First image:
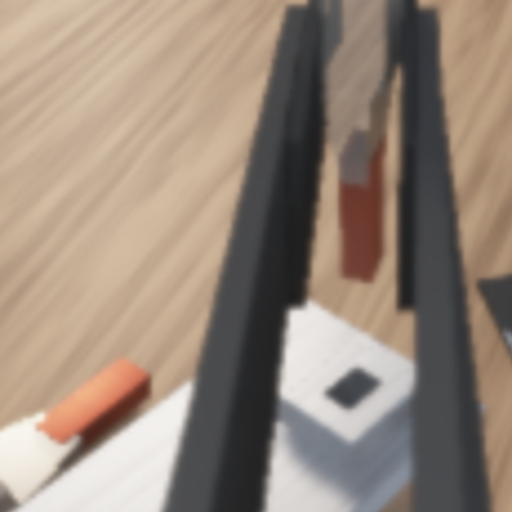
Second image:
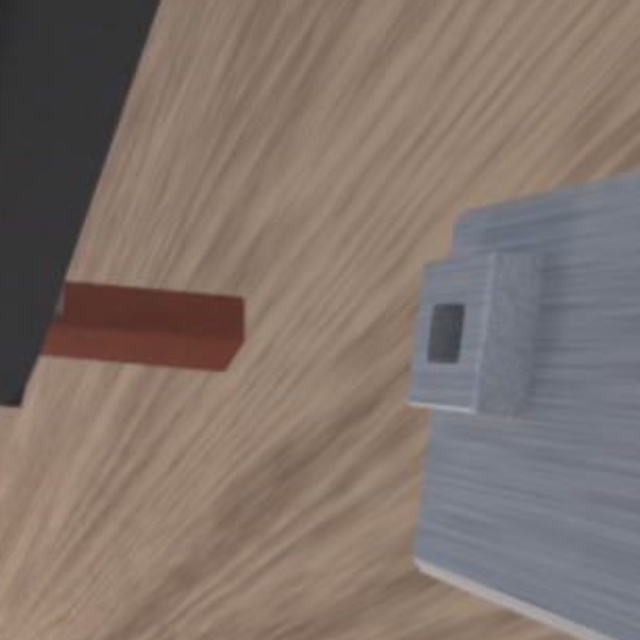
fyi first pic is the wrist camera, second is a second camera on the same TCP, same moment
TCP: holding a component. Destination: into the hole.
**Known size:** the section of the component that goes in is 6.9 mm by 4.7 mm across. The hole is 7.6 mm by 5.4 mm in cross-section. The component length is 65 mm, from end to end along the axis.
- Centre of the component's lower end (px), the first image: (362, 265)
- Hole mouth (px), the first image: (352, 388)
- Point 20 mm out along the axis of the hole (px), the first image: (352, 271)
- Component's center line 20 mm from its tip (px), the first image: (362, 141)
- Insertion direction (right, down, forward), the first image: [0.00, 0.91, 0.40]
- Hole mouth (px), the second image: (445, 333)
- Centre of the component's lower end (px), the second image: (234, 335)
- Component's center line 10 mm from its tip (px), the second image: (126, 325)
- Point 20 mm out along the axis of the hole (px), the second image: (219, 312)
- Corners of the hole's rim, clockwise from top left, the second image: (433, 304), (466, 301), (458, 363), (426, 362)
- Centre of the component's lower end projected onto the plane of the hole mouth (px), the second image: (425, 352)
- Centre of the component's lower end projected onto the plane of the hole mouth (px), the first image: (362, 365)

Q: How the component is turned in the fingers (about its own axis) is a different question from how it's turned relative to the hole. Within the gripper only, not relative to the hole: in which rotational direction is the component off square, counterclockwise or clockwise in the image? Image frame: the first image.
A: Clockwise

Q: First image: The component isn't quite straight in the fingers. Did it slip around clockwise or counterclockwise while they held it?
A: It slipped around clockwise, 13 degrees.

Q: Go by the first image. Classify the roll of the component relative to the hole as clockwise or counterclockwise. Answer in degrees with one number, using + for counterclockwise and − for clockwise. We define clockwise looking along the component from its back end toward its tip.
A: 25

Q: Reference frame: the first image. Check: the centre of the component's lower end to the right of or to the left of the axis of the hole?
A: Right

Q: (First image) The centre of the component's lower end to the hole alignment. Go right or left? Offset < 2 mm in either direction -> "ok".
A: ok

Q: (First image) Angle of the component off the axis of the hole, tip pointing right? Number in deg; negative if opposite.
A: 0

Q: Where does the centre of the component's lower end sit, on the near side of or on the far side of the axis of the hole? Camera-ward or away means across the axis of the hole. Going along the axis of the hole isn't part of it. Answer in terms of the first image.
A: Far side

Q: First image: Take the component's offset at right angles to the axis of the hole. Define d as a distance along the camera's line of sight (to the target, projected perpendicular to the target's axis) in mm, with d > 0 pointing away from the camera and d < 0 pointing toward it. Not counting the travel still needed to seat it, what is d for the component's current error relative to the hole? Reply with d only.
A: 4.3
